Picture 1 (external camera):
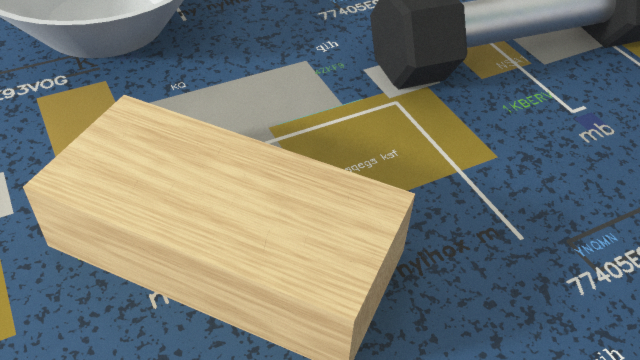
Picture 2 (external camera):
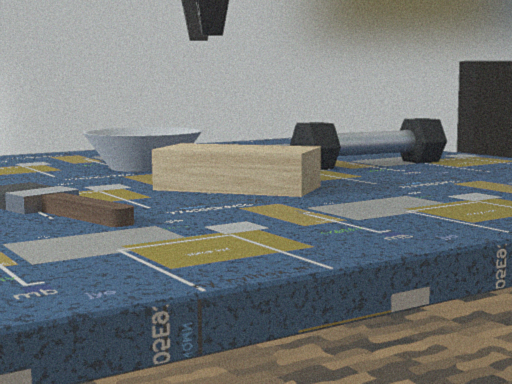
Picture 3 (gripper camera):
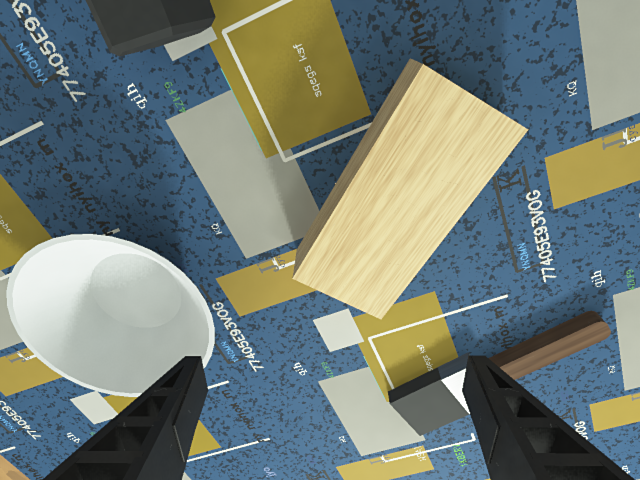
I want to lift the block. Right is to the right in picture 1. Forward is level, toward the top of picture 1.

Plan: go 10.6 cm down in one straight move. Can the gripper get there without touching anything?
No
